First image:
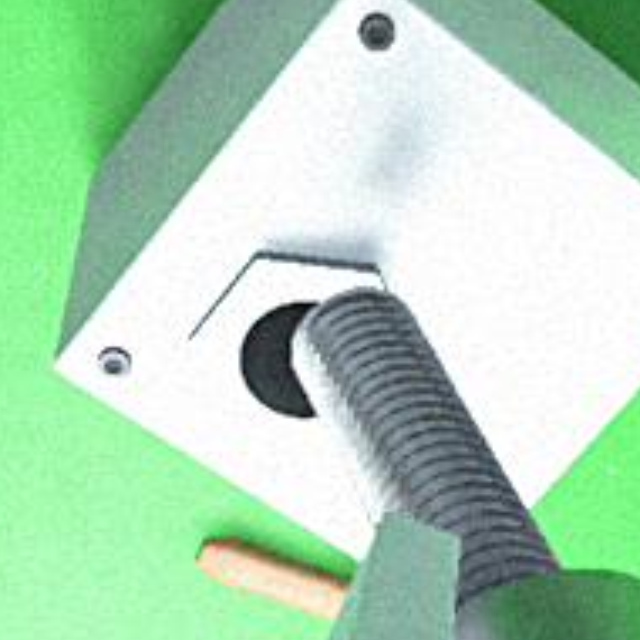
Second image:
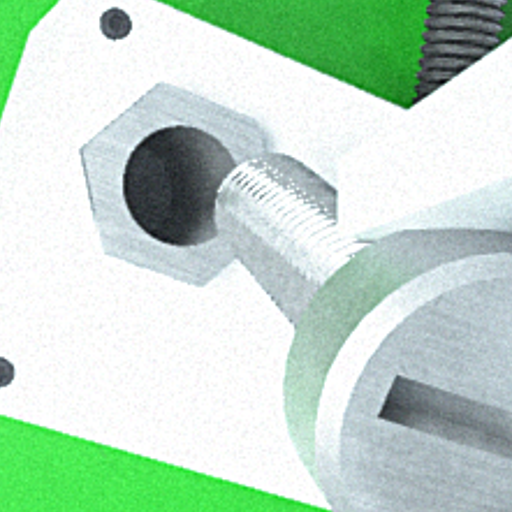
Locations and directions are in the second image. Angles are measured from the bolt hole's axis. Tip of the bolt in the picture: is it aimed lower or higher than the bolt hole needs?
higher
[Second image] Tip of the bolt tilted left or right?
Right
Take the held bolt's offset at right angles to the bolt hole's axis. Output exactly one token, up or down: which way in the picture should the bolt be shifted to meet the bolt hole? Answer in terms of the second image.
up
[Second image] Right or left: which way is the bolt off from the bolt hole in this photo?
It's off to the right.
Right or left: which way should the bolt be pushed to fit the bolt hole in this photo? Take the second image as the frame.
It should be pushed to the left.
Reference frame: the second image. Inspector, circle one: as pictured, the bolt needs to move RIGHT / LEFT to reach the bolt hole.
Left
